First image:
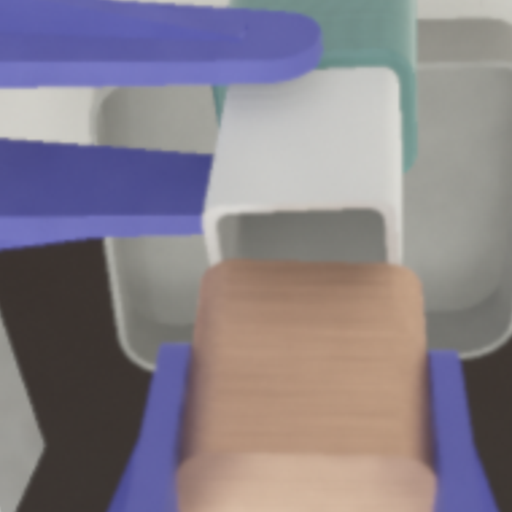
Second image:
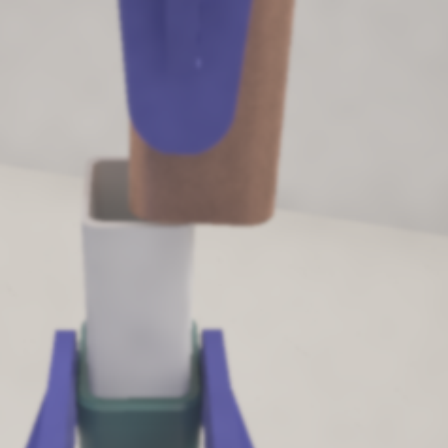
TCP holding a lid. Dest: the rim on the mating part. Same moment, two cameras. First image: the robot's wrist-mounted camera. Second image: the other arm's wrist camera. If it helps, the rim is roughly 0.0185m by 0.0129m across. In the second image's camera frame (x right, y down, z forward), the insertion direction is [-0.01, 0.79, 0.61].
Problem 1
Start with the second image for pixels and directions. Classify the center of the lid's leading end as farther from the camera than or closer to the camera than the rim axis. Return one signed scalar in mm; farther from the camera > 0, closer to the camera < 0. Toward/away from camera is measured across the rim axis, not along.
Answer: 0.3
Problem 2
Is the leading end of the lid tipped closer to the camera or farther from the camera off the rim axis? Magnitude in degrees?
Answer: Closer, 2 degrees
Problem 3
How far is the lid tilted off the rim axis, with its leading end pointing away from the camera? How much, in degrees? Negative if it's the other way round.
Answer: -2
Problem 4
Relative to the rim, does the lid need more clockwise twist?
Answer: No.
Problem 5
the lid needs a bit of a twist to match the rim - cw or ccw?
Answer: ccw
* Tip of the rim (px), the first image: (304, 257)
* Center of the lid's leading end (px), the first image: (310, 322)
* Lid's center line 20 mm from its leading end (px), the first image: (306, 468)
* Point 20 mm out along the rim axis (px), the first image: (290, 401)
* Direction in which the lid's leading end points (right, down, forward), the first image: [0.00, -0.70, 0.72]
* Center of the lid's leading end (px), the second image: (204, 184)
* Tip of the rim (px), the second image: (138, 188)
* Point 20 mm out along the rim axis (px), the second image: (136, 12)
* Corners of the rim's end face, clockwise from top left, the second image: (87, 155), (188, 155), (196, 226), (79, 226)
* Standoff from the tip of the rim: 0.5 mm
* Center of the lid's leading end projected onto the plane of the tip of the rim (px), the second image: (204, 188)
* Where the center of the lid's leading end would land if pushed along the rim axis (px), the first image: (310, 318)
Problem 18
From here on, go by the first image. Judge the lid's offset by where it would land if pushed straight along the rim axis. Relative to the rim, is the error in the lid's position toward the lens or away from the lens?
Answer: Away from the lens
